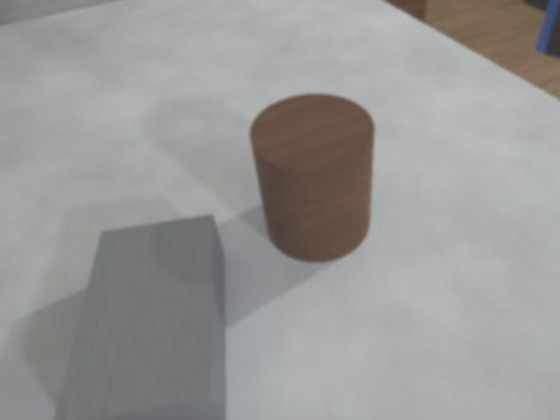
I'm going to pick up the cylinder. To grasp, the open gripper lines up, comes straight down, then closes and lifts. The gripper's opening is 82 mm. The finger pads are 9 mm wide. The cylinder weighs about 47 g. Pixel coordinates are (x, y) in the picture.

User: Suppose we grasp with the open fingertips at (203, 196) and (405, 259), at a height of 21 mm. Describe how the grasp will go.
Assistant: It slips out as the fingers close.
